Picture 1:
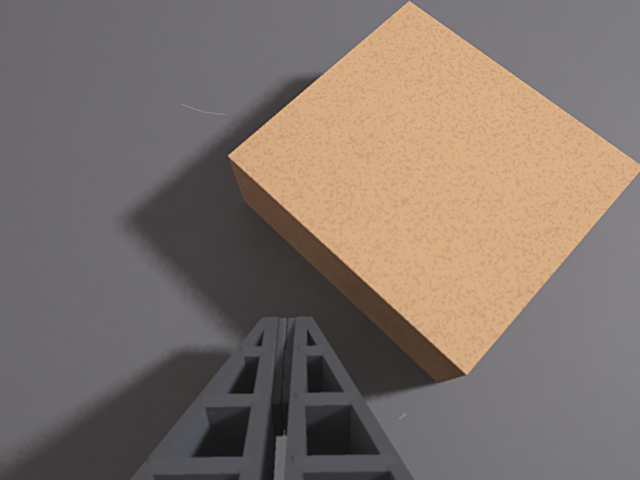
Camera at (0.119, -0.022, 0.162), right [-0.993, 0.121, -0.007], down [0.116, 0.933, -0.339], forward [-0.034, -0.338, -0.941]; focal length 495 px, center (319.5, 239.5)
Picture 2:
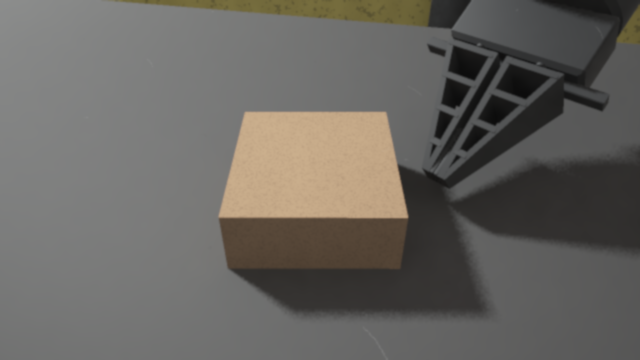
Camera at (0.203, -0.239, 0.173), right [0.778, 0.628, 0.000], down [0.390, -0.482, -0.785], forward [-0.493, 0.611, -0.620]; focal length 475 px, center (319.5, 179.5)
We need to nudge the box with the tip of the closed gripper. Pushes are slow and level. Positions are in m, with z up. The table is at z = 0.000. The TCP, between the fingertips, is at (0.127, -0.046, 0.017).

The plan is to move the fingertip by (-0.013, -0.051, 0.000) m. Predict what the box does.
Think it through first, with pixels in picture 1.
The push goes from (288, 334) to (313, 172).
In picture 1, it goes mostly up.
The center of mass is at (423, 186).
The push's line passes left of the center of mass.
Pushing up, left of the center of mass, turns it clockwise.
Answer: It slides, and turns clockwise by about 25° (seen from above).
